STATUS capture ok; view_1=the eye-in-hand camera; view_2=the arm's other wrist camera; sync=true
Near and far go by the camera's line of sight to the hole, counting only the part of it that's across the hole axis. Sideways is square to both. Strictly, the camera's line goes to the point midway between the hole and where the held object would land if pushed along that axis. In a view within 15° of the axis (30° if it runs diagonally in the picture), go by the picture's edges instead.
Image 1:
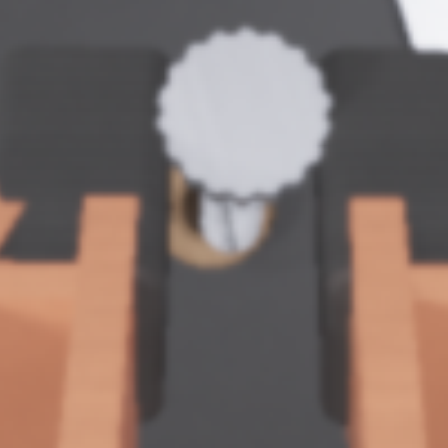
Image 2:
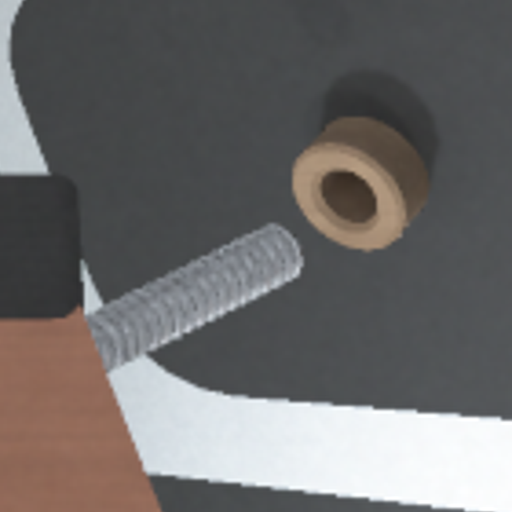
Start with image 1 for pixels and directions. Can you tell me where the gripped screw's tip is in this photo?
[231, 225]
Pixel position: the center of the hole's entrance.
[210, 207]
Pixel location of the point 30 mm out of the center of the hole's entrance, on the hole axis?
[149, 236]
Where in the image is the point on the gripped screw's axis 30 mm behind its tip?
[243, 124]
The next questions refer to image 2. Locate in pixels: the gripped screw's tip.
[283, 250]
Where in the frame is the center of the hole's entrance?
[345, 200]
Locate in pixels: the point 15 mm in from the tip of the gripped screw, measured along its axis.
[115, 334]
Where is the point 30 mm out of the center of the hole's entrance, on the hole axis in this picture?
[112, 463]
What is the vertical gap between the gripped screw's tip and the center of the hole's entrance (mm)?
10 mm
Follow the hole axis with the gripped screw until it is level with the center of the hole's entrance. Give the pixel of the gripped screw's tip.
[353, 172]
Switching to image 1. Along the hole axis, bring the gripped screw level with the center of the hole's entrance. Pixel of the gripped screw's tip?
[246, 216]
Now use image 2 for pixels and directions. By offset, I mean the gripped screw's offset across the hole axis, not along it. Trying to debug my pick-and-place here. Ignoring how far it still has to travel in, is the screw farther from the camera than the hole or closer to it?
Closer
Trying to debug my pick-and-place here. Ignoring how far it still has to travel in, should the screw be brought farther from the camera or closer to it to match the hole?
Farther
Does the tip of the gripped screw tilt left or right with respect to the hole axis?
Right
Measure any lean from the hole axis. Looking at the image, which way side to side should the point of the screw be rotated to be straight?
Left
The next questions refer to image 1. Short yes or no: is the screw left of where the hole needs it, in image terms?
No
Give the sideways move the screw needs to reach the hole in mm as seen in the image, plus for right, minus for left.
-3 mm
